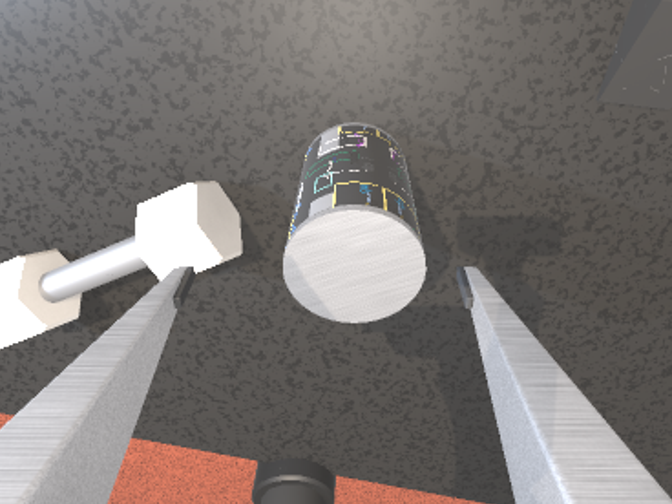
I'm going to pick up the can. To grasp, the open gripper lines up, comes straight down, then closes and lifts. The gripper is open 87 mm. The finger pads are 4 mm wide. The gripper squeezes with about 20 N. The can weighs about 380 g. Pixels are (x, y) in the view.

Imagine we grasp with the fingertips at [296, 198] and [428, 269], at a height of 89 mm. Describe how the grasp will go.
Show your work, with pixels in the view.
Way in: clear.
The fingers overlap it by 21 mm from their tips.
Width at the pads: 71 mm
Once gripped, the pads press on it about 10° from head-on.
Weight: about 380 g
Center of mass: [354, 211], 9 mm horizontally from the middle of where it's gripped
The pads can hold that.
Answer: It's held firmly, and lifts cleanly.
